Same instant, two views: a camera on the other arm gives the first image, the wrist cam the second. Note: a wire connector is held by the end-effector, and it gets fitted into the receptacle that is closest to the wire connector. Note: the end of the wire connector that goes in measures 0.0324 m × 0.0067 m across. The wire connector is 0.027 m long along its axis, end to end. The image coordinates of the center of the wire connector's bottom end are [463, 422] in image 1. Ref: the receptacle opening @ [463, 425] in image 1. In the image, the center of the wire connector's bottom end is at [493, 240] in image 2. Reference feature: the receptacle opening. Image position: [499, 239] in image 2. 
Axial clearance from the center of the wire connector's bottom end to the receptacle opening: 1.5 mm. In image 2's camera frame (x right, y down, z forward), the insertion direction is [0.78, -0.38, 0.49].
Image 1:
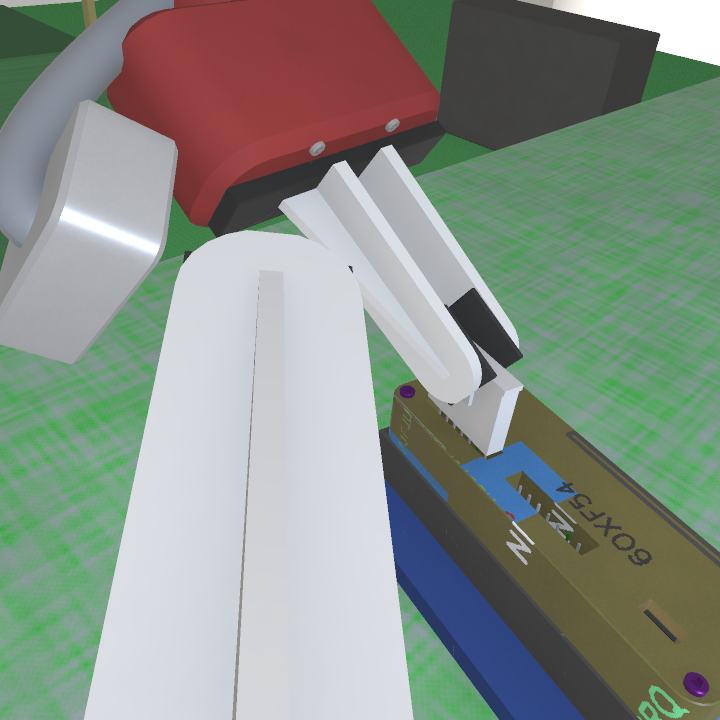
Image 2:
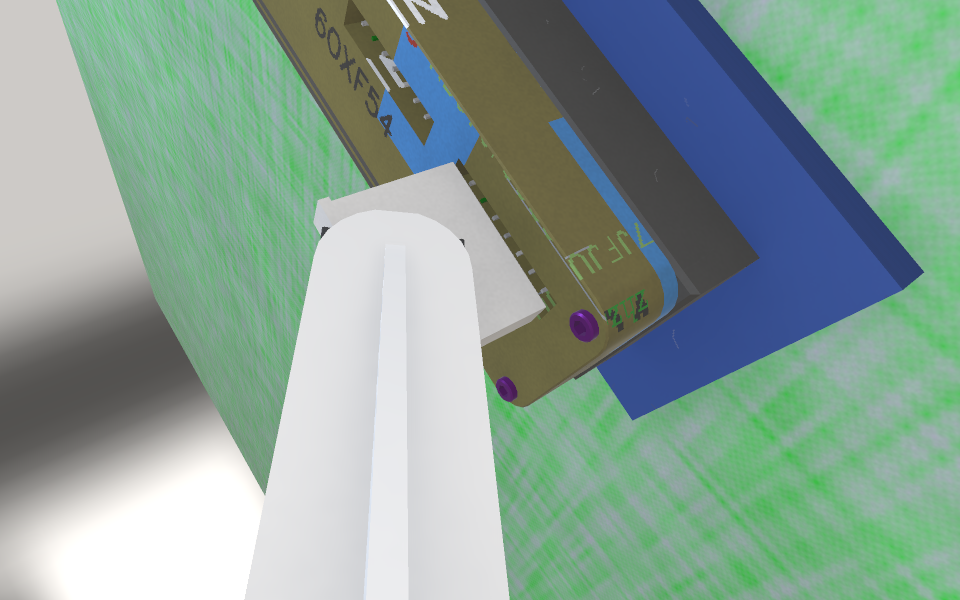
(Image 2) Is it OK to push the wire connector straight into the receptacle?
Yes. It's lined up and straight, so slide it straight in.

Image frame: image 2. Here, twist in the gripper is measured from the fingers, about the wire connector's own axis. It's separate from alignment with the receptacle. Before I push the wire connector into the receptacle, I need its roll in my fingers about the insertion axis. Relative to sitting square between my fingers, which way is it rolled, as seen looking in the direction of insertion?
Clockwise

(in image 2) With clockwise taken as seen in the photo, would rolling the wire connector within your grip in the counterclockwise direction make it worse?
No
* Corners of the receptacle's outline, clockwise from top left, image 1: [425, 400], [442, 394], [503, 453], [485, 460]
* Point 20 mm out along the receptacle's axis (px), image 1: [473, 378]
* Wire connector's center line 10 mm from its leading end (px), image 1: [468, 399]
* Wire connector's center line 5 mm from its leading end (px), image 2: [471, 249]
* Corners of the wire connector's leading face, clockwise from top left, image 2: [454, 161], [547, 306], [532, 321], [444, 182]
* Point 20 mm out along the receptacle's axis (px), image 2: [409, 277]
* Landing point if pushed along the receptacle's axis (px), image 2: [499, 238]
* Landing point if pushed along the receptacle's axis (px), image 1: [462, 426]

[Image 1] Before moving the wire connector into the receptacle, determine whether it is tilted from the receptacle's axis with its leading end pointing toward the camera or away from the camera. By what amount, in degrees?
Away, 1°
